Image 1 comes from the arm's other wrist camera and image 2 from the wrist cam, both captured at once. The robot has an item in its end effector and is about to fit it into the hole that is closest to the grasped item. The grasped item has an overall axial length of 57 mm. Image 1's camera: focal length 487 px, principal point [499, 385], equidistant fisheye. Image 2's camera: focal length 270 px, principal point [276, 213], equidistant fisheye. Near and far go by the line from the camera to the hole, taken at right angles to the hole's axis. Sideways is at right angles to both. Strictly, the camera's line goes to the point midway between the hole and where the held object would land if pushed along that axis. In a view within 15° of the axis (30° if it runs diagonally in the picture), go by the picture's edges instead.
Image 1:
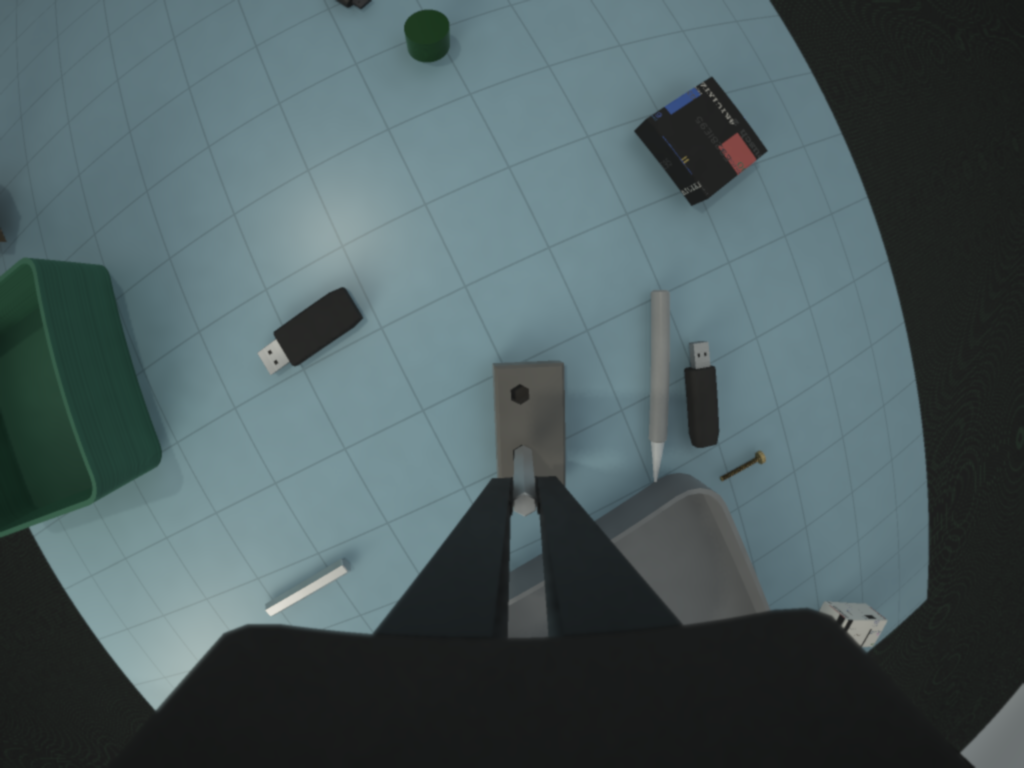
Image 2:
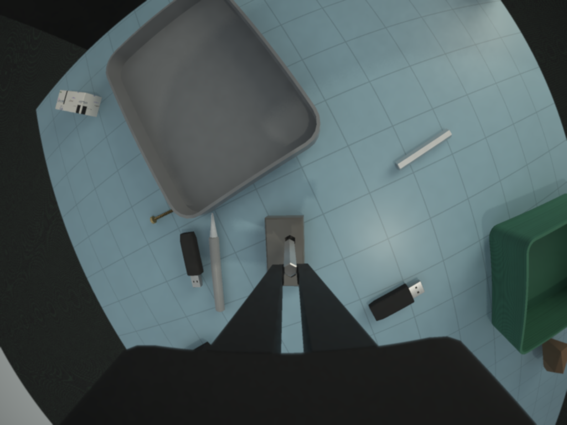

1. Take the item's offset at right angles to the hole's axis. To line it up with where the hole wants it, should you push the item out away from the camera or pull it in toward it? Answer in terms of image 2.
Pull in
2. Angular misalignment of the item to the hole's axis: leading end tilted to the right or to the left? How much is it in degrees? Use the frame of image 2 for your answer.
6.3° left
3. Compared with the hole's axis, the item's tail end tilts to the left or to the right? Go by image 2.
Right
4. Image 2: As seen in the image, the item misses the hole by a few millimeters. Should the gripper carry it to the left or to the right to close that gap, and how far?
To the left, 0.7 mm
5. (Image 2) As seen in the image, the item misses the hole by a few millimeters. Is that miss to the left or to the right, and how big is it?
To the right, 0.7 mm
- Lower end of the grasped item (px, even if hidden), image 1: [523, 454]
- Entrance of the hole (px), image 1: [521, 454]
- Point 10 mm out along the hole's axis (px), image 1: [524, 461]
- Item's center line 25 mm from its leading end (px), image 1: [523, 473]
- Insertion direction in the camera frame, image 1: [-0.08, -0.14, 0.99]
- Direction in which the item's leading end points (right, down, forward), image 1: [0.04, -0.14, 0.99]
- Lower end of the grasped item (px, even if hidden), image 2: [289, 244]
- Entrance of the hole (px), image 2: [290, 240]
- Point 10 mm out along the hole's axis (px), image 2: [288, 243]
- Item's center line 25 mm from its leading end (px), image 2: [289, 253]
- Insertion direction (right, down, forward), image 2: [0.16, -0.14, 0.98]
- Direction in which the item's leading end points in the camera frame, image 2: [0.04, -0.14, 0.99]
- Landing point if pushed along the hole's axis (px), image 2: [290, 242]
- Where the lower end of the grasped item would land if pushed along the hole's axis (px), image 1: [521, 451]
